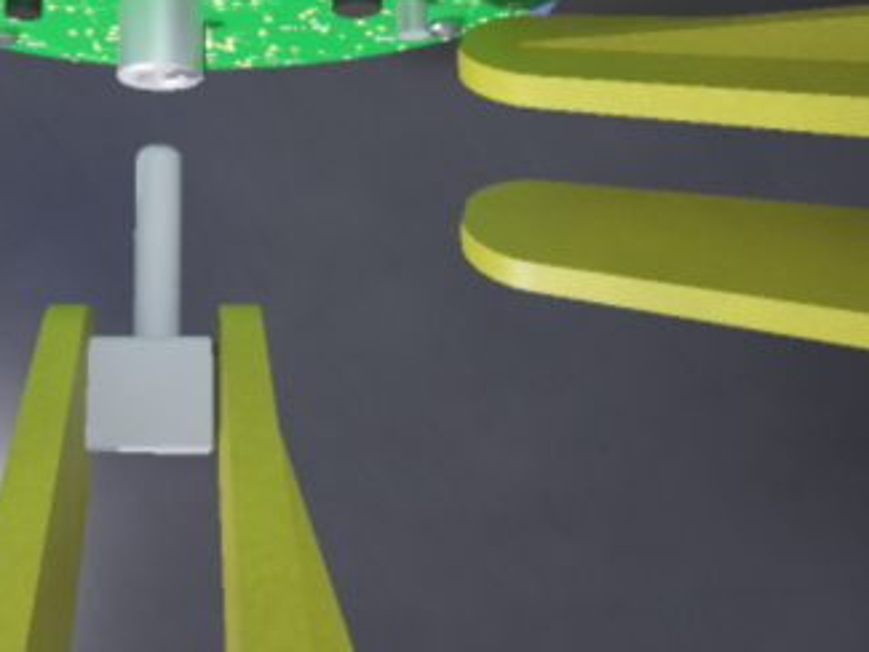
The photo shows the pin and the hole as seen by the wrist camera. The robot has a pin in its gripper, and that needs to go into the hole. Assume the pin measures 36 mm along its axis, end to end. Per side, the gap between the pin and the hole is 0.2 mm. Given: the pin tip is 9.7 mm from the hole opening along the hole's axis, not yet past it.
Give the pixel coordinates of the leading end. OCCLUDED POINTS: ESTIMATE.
[159, 148]
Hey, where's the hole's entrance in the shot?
[160, 78]
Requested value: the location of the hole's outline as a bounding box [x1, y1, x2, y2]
[137, 72, 182, 84]
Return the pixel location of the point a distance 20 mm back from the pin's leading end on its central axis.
[157, 305]
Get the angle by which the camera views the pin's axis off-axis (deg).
78
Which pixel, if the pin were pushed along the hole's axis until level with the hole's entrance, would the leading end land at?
[160, 78]
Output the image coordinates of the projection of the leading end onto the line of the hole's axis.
[158, 148]
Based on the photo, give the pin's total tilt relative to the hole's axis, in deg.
0
